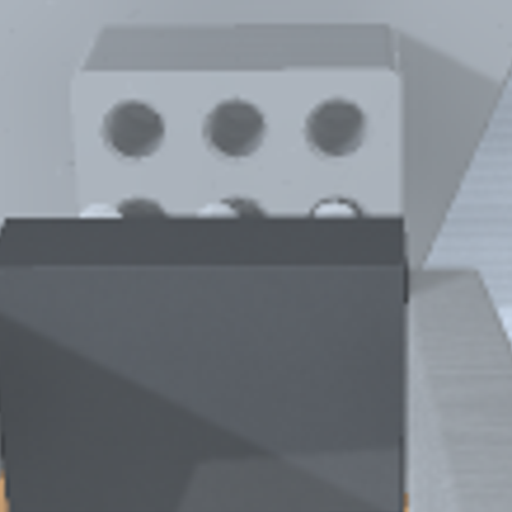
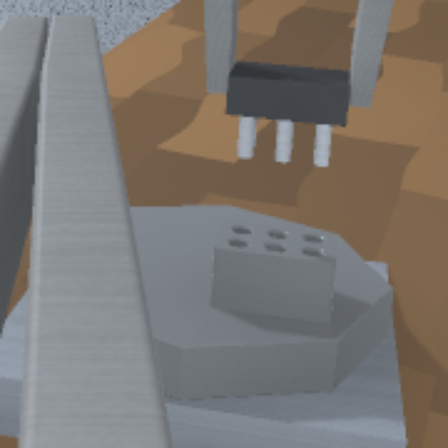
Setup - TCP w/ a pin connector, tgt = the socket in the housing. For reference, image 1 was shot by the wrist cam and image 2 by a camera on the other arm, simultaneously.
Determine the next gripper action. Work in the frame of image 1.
It's lined up and straight, so slide it straight in.
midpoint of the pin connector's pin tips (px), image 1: x=219, y=279
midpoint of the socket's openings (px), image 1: x=238, y=180
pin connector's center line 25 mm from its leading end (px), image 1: x=201, y=386
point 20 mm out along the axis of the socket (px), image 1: x=228, y=243
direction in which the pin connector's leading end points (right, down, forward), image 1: [0.01, -0.43, 0.90]
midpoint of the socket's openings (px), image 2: x=276, y=240
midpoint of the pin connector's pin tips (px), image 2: x=283, y=155
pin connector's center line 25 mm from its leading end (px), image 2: x=289, y=79
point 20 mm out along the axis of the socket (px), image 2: x=281, y=182
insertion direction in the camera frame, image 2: [-0.05, 0.97, 0.22]
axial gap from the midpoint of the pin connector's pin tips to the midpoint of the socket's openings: 30 mm
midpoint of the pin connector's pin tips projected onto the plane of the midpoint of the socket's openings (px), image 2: x=275, y=240
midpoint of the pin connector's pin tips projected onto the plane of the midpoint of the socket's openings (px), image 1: x=236, y=182
